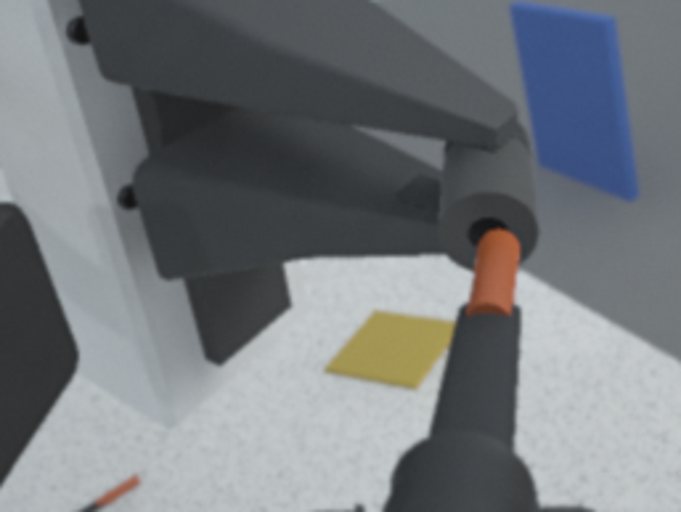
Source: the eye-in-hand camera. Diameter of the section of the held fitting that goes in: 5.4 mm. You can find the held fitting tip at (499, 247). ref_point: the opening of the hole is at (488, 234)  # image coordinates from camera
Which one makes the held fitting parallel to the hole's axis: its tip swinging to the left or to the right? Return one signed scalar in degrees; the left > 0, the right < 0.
+5
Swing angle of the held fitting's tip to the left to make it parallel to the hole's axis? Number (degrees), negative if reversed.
+5
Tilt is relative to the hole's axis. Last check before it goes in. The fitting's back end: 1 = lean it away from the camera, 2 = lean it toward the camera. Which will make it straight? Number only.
1
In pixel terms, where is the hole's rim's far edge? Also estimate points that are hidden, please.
(488, 250)
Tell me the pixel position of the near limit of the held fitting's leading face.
(499, 229)
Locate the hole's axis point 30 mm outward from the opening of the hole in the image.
(490, 408)
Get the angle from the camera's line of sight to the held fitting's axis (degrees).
26
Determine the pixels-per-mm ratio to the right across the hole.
7.3
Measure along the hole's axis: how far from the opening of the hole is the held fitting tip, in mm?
3.7 mm
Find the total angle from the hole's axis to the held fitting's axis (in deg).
13
